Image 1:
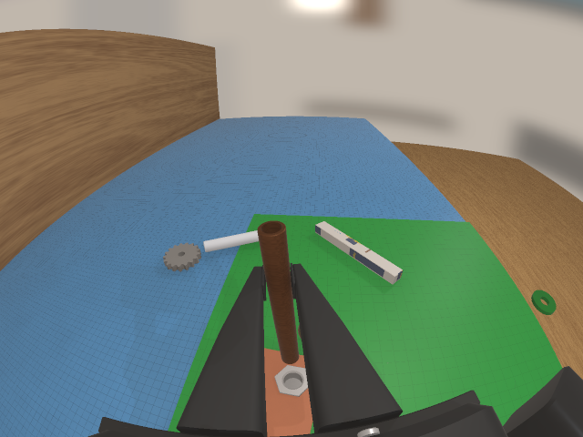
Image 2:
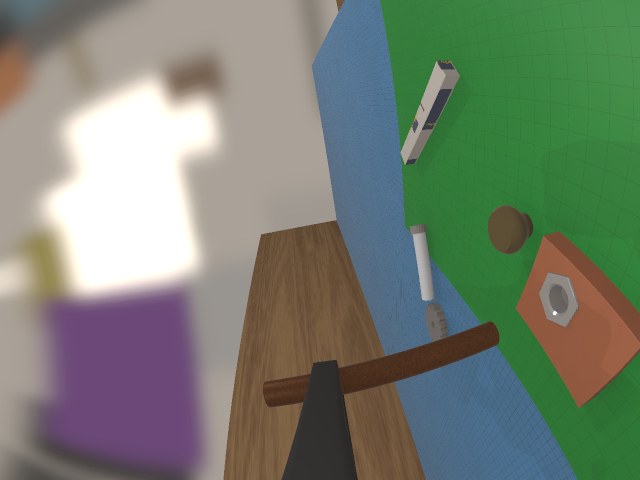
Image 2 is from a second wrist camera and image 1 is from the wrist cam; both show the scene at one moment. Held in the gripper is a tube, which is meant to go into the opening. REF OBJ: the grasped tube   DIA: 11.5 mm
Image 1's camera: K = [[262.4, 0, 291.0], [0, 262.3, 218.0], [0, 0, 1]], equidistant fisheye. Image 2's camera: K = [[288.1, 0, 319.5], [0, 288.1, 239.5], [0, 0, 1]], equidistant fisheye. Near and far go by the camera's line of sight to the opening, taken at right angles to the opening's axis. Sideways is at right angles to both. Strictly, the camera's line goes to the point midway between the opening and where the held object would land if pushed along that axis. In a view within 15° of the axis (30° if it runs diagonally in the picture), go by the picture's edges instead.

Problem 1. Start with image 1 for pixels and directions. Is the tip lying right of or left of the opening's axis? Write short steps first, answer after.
Tip at (290, 356), opening at (292, 379)
Gap along the axis ≈ 45.1 mm
Pushed straight in, it lands at (291, 383)
Its miss has a component of 1.7 px left
Scale that way ≈ 1.28 px/mm
Offset = 1.7 / 1.28 = 1.3 mm
So: left

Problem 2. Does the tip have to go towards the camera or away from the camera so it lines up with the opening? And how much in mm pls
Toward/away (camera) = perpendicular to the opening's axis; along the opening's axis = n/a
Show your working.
Image 1: tip at (290, 356), opening at (292, 379)
Image 2: tip at (492, 333), opening at (556, 300)
Let g be the gap along the axis, d the offset away from image 1's camera, and s the offset to the right in image 1
s ≈ -1.3 mm
In image 1 it looks 15.8 mm out along the axis: 0.41 g + 0.91 d + 0.01 s = 15.8
In image 2 it looks 31.9 mm out along the axis: 0.73 g + 0.48 d - 0.49 s = 31.9
Solving: g = 44.6 mm, d = -2.7 mm
So: away, 2.7 mm

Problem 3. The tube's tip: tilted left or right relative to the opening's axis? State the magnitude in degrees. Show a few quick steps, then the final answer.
Tip at (290, 356)
50 mm back along its center line: (282, 309)
If it were straight, that would be at (288, 309)
The difference has a component of 5.3 px left
At about 1.96 px/mm, that's 5.3 / 1.96 = 2.7 mm
Its tail end leans asin(2.7 / 50) = 3° that way, so its tip points right
So: right, 3°
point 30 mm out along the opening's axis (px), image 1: (292, 363)
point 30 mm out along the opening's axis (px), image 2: (515, 317)
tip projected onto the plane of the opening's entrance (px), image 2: (560, 305)
